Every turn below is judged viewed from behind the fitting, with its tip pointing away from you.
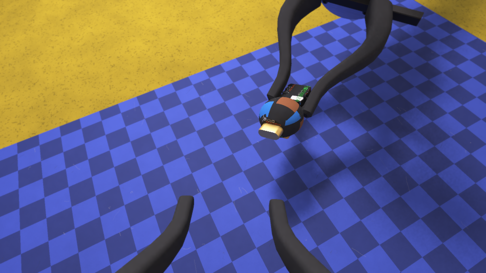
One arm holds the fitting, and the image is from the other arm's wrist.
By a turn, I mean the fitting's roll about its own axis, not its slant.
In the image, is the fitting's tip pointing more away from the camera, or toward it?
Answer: Toward

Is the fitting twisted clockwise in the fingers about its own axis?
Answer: Yes

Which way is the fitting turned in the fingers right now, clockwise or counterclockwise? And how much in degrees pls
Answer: 14.5° clockwise
